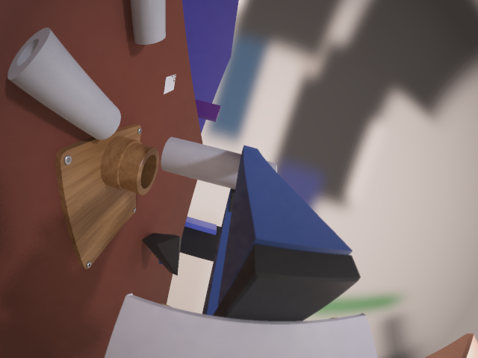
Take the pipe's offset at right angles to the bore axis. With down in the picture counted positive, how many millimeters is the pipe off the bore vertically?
-16.9 mm
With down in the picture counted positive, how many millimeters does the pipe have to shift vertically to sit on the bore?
16.9 mm
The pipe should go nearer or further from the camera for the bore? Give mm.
Further, 13.6 mm.
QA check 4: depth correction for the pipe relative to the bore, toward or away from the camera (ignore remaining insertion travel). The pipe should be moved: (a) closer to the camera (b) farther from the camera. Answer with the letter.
b
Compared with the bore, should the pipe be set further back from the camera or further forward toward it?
Further back
